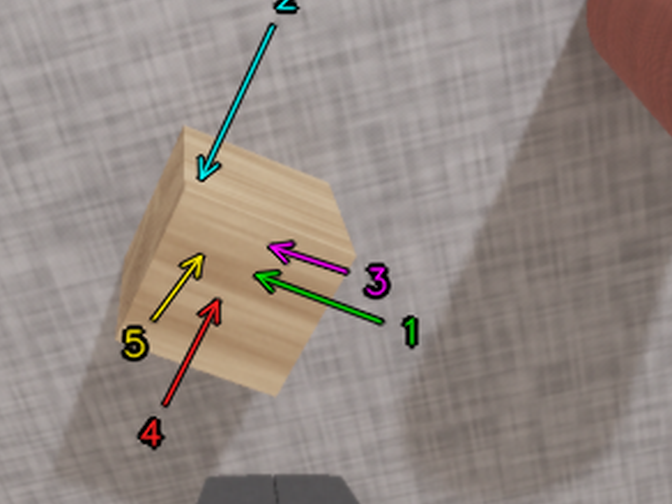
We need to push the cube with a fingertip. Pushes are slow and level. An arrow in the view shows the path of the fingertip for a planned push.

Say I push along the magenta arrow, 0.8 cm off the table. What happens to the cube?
It slides along with almost no turn.
